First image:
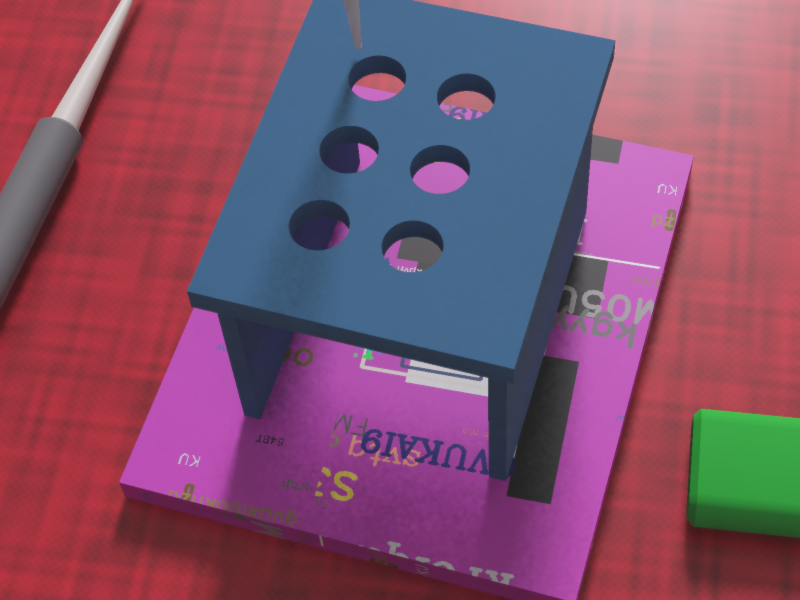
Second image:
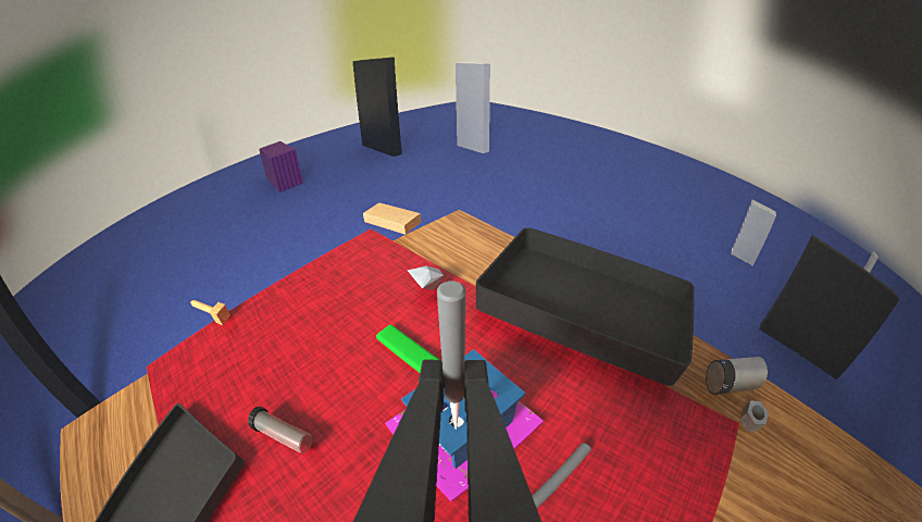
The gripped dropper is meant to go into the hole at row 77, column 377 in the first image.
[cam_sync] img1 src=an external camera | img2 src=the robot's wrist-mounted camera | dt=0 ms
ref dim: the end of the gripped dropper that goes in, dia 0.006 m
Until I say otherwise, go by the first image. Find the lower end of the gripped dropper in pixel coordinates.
(358, 46)
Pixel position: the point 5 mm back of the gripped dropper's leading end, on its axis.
(355, 25)
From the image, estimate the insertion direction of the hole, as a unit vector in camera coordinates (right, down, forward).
[0.05, 0.53, 0.85]
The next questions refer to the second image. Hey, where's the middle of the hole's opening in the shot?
(456, 420)
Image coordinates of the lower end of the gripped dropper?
(455, 428)
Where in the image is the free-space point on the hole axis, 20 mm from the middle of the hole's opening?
(455, 405)
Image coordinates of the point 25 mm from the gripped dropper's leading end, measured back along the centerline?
(455, 411)
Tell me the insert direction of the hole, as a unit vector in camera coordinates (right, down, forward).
[0.02, 0.80, 0.60]
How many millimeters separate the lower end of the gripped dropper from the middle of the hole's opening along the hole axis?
1.6 mm
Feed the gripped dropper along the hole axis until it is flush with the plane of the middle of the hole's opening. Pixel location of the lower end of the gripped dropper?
(455, 429)
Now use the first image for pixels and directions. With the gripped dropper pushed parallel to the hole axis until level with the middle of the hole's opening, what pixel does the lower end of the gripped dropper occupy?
(358, 52)
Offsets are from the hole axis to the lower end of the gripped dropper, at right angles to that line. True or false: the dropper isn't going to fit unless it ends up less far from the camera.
True
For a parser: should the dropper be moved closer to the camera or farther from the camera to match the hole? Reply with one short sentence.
It should be moved closer to the camera.
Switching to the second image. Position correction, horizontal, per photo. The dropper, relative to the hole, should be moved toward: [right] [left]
Right
